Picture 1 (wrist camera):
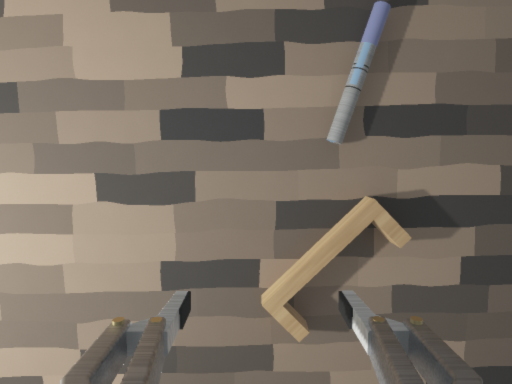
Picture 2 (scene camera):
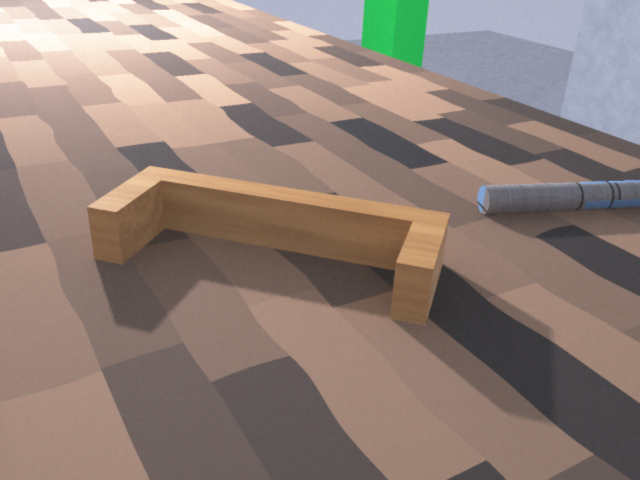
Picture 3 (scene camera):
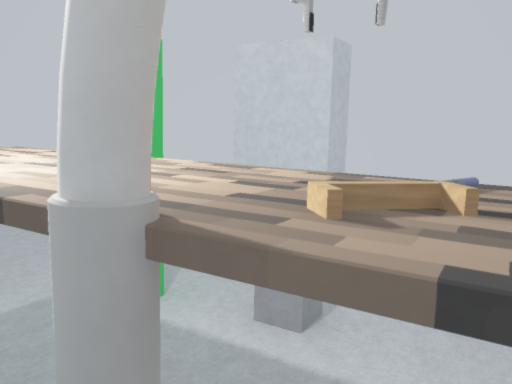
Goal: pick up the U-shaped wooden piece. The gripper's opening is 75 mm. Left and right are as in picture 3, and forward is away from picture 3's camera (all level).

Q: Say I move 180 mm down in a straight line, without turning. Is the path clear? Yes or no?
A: Yes
